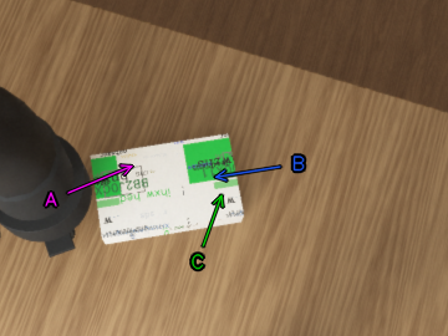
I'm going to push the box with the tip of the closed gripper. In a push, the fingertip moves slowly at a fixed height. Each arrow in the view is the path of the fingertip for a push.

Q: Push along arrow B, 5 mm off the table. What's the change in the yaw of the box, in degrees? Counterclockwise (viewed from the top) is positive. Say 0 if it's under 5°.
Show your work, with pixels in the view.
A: The push goes from [280, 166] to [215, 177].
In the view, it goes mostly left.
The center of mass is at [166, 189].
The push's line passes through the center of mass.
Pushing left, through the center of mass, slides it with almost no turn.
Answer: 0
